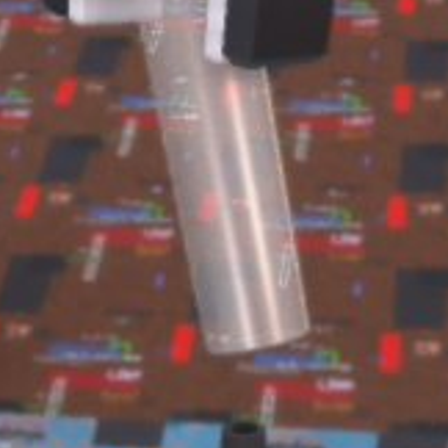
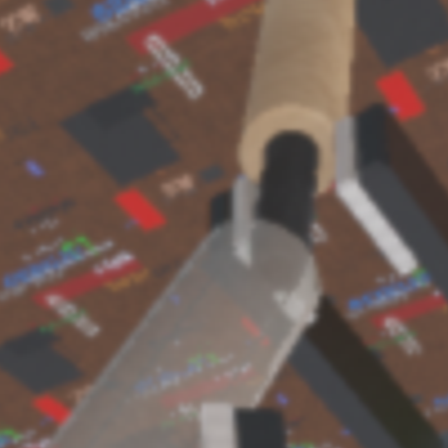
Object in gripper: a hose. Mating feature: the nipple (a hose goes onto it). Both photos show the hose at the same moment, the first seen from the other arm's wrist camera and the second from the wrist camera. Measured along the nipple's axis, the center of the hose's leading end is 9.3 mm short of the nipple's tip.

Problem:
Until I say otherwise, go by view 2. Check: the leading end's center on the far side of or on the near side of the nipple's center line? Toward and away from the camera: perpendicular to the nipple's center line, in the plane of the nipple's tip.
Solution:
Near side

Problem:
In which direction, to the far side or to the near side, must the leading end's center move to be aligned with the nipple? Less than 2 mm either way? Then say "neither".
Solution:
Far side

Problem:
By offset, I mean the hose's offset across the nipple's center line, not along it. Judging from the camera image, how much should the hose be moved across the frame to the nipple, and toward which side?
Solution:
2 mm toward the right

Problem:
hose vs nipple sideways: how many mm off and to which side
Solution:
2 mm, left

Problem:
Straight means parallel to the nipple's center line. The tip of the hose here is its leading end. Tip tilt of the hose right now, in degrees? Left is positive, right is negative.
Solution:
-15°

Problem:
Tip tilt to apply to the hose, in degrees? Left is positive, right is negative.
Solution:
+15°
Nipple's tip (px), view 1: (243, 428)
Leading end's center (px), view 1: (258, 341)
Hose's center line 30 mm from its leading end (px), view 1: (206, 68)
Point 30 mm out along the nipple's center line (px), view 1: (244, 164)
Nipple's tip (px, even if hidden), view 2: (277, 271)
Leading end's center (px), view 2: (258, 276)
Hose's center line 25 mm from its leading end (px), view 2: (162, 415)
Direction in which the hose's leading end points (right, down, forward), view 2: [0.38, -0.57, 0.73]
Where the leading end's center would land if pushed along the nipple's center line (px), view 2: (265, 228)
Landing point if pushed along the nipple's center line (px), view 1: (257, 413)
